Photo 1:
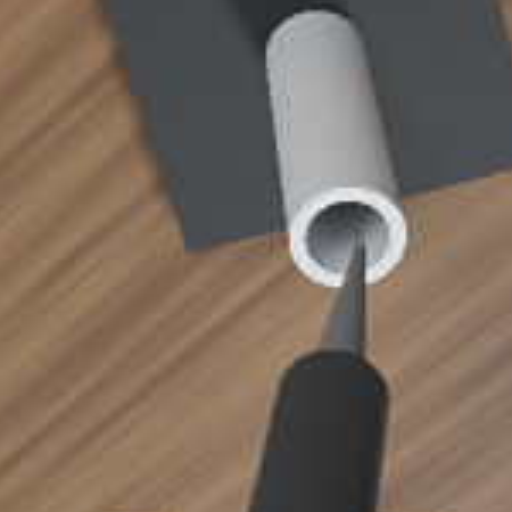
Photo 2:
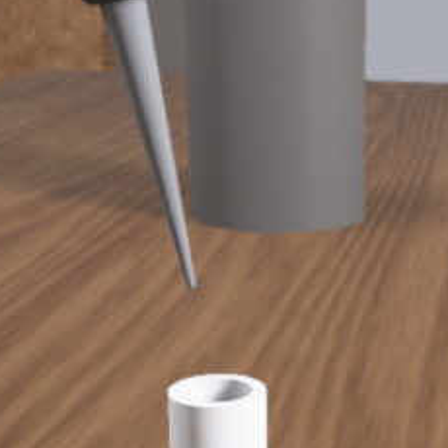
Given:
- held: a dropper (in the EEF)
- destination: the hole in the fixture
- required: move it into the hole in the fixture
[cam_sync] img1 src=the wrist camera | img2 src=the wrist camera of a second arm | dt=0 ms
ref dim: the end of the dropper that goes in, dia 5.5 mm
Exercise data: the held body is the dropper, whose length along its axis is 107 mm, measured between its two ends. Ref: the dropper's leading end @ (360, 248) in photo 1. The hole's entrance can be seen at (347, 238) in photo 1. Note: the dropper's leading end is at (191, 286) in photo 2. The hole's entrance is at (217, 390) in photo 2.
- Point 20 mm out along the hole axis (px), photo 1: (364, 330)
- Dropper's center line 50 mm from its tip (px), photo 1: (321, 463)
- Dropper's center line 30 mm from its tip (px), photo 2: (135, 53)
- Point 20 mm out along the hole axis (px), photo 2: (213, 238)
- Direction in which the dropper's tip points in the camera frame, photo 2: [0.17, 0.94, 0.29]
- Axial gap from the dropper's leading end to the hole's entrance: 13 mm
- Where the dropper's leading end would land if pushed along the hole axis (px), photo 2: (194, 379)
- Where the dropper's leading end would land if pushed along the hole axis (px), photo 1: (350, 193)
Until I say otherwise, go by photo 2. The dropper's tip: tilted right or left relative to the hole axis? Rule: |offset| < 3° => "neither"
Right
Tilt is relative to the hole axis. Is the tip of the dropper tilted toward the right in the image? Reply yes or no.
yes
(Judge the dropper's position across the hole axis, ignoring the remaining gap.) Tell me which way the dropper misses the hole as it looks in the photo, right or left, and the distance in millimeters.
Left, 3 millimeters
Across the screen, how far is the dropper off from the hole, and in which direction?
3 mm to the left
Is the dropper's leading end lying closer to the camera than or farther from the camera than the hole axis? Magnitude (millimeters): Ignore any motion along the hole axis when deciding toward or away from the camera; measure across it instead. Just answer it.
Farther, 5 mm
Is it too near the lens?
No
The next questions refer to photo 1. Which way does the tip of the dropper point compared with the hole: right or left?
Right
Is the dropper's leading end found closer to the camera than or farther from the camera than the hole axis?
Closer
